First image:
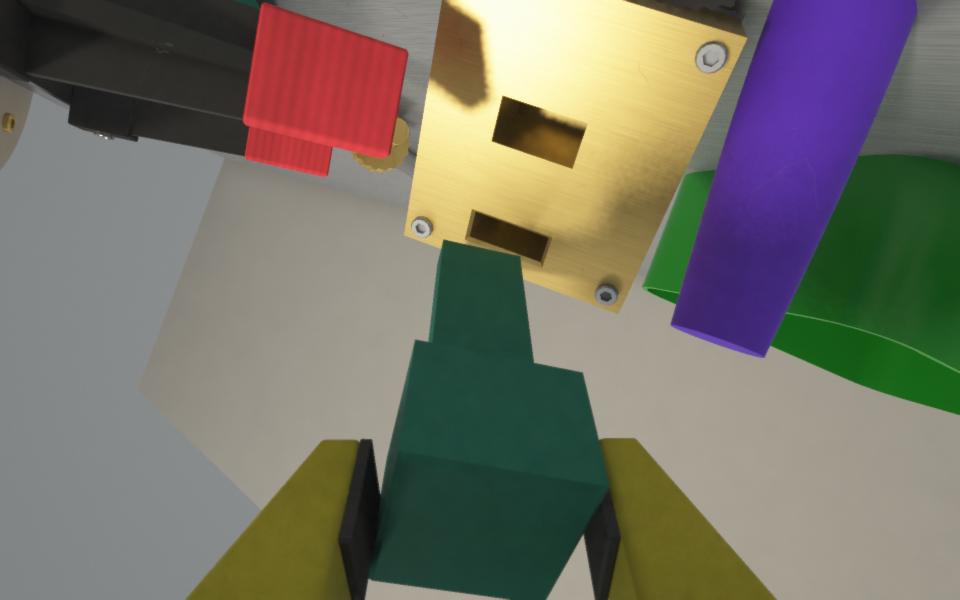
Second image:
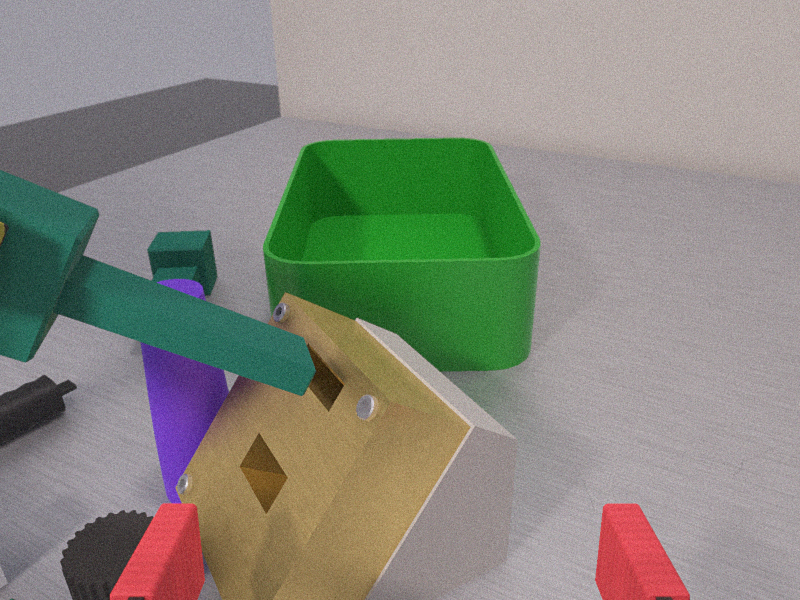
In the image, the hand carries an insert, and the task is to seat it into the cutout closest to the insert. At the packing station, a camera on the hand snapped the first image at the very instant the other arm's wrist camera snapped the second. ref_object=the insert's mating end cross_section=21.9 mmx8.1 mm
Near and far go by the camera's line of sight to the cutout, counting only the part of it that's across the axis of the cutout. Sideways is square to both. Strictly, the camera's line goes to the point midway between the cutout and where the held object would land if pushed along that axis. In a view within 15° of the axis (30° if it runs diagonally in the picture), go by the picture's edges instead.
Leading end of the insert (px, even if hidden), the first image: (478, 259)
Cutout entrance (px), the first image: (507, 238)
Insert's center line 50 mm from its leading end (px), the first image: (479, 375)
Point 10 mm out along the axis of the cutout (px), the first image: (497, 254)
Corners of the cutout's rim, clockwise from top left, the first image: (474, 212), (548, 239), (539, 263), (468, 237)
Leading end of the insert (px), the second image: (304, 366)
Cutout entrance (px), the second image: (316, 378)
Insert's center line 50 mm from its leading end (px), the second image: (117, 299)
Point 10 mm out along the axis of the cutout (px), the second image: (288, 369)
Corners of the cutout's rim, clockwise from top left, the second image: (308, 347), (341, 385), (326, 411), (294, 371)
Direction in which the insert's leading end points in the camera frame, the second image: [0.85, 0.36, 0.37]
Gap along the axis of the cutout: 9.3 mm
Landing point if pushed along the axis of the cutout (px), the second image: (331, 374)
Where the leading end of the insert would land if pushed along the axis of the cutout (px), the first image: (488, 244)
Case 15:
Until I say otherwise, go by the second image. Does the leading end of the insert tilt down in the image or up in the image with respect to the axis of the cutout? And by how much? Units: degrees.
Down, 1 degree
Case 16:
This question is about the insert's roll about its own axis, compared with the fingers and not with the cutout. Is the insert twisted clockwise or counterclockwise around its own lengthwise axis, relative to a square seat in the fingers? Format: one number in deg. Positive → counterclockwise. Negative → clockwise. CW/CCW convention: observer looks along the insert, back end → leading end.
-14
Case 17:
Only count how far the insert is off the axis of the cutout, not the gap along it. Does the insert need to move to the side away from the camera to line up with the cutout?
Yes
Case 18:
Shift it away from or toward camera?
Away
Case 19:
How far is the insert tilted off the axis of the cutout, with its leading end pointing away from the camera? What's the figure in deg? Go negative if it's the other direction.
-18
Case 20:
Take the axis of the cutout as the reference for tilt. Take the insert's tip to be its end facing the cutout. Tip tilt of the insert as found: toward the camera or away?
As found, the tip is tilted 18° toward the camera.
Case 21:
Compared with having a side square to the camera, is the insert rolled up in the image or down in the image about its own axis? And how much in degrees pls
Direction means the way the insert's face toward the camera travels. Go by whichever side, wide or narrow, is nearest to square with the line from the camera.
Down, 20 degrees
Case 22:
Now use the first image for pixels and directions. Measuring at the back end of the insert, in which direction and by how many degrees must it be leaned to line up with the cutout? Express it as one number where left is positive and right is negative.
+16°
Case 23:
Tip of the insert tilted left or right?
Left
